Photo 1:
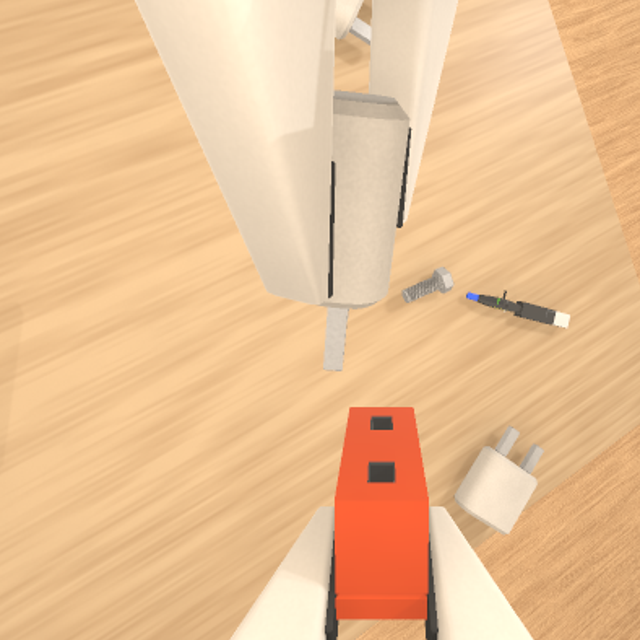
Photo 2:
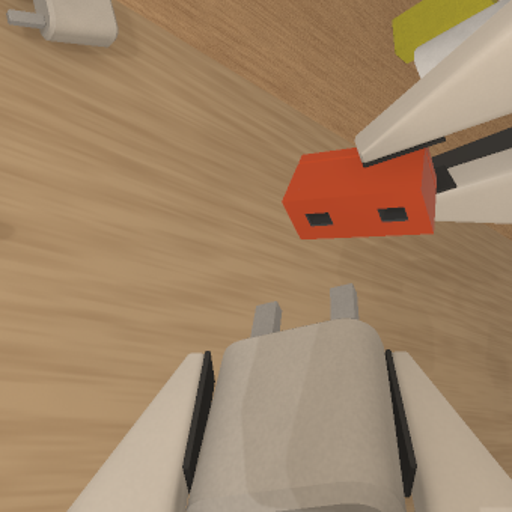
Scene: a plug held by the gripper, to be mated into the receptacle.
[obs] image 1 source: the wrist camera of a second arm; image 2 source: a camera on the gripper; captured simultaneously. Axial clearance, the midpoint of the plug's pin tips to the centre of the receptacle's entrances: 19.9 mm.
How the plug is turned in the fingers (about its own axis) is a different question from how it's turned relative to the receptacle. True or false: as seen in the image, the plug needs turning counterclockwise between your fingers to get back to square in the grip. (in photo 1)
False
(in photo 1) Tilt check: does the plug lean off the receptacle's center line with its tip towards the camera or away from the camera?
Away
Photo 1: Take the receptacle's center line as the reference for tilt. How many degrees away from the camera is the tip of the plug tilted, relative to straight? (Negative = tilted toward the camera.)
16°
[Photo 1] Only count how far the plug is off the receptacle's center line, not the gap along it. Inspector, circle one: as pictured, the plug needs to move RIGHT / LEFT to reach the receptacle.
Right
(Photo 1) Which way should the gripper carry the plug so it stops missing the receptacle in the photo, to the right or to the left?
It should carry it to the right.
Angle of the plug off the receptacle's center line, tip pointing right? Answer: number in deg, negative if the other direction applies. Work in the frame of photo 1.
-5
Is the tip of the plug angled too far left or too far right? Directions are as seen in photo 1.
Too far left
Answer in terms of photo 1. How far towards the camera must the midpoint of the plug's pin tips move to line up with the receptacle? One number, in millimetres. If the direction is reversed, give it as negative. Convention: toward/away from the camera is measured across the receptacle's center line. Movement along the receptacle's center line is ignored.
14.3
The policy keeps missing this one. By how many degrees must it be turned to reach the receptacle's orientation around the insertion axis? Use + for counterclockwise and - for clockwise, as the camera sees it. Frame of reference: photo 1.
-2°
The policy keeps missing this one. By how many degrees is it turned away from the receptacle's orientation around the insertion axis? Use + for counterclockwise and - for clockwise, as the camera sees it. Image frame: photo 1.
2°
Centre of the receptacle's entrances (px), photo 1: [381, 444]
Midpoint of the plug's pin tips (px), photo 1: [337, 337]
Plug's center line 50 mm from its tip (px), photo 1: [355, 115]
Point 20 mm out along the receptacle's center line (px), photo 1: [381, 353]
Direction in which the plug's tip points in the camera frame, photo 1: [-0.11, 0.91, 0.40]
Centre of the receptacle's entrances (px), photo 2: [354, 217]
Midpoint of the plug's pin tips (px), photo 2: [305, 298]
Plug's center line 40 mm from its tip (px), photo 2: [296, 450]
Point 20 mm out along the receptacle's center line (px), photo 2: [340, 274]
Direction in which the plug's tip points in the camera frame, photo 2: [0.08, -0.45, 0.89]
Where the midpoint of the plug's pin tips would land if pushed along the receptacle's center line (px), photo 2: [322, 244]
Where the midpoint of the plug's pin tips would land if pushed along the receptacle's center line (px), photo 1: [338, 417]
